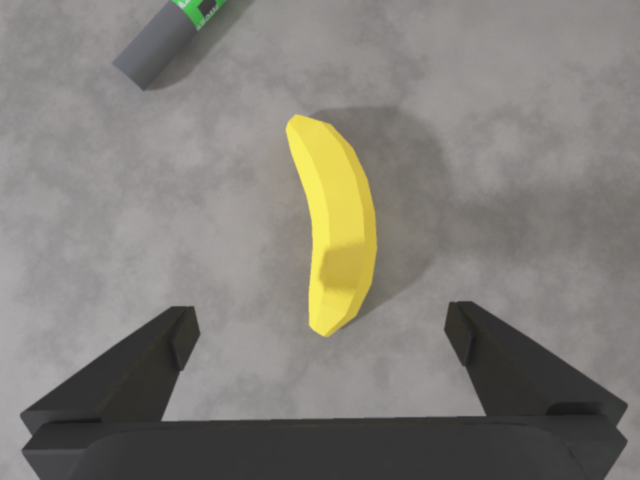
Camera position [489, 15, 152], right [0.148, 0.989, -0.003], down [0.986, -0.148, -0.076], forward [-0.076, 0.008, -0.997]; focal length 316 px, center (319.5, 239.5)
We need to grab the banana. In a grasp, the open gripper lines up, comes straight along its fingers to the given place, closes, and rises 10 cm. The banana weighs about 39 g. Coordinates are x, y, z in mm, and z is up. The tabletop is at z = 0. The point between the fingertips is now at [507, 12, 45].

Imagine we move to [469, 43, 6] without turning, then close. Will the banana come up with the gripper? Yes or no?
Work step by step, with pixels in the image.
Open fingertips: [286, 212] and [463, 209]
Their height above the table: 6 mm
Way in: clear.
The fingers overlap it by 25 mm from their tips.
Width at the pads: 28 mm
Once gripped, the pads press on it head-on.
Weight: about 39 g
Center of mass: [334, 218]
The pads can hold that.
Answer: Yes

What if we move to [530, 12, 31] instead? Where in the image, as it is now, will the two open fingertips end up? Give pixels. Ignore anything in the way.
[219, 374] and [441, 370]

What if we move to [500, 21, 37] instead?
[229, 293] and [459, 289]

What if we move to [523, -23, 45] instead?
[97, 385] and [348, 381]

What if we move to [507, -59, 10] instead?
[70, 329] and [256, 326]
